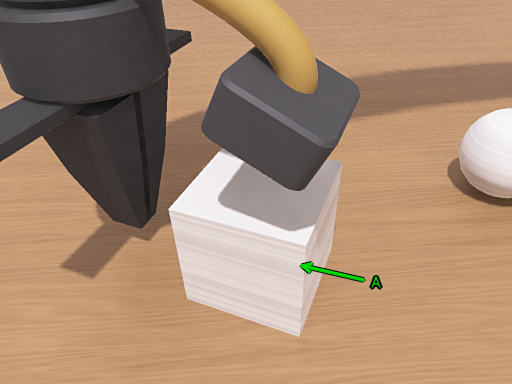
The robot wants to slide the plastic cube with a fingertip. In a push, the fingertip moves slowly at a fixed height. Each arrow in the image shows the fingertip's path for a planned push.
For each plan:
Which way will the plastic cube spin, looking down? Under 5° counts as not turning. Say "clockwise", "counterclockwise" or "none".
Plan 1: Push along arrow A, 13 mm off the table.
none
